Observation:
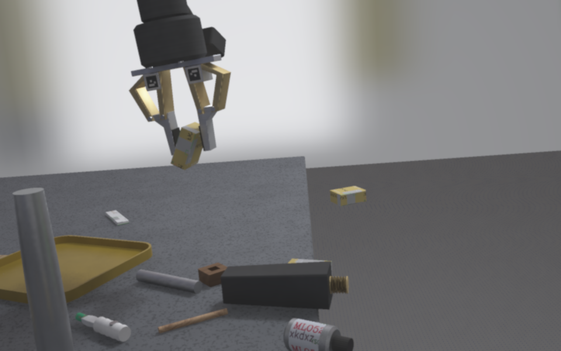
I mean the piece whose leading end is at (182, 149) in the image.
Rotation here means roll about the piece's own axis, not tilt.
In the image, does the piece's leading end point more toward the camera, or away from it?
Toward
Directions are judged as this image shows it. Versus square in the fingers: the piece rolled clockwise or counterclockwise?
Clockwise
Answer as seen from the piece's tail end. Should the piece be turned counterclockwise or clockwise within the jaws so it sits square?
Clockwise
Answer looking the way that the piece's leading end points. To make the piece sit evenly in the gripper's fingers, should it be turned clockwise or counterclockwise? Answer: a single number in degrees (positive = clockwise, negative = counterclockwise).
31
